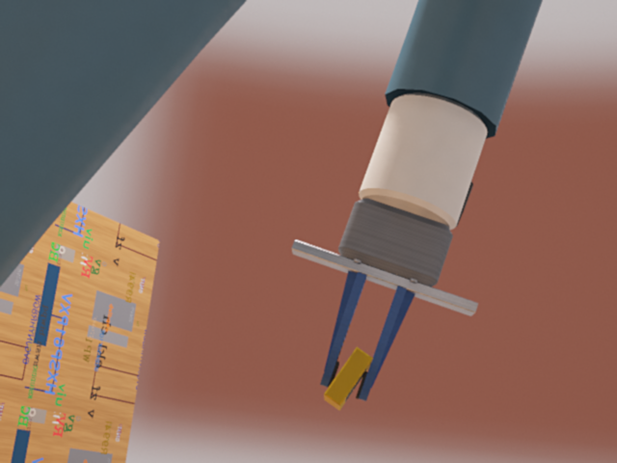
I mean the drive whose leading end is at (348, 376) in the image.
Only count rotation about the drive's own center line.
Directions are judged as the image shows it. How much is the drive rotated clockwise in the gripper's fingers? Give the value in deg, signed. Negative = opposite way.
15

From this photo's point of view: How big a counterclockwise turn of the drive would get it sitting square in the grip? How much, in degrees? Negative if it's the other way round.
15

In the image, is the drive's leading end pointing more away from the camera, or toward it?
Toward

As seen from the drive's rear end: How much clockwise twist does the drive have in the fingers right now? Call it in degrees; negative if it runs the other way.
-15
